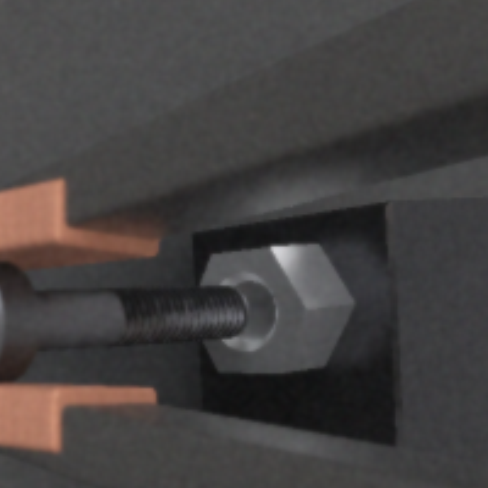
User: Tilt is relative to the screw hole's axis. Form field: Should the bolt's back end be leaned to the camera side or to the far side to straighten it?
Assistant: The back end should be leaned 2° to the far side.
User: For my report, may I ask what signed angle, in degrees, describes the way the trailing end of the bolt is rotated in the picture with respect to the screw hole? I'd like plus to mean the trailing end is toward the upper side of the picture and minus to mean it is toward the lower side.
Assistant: +3°
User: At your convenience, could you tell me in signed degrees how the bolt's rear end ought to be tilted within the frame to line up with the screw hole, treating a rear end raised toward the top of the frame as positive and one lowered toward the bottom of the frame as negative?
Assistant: -3°
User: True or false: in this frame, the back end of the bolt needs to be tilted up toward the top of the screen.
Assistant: False
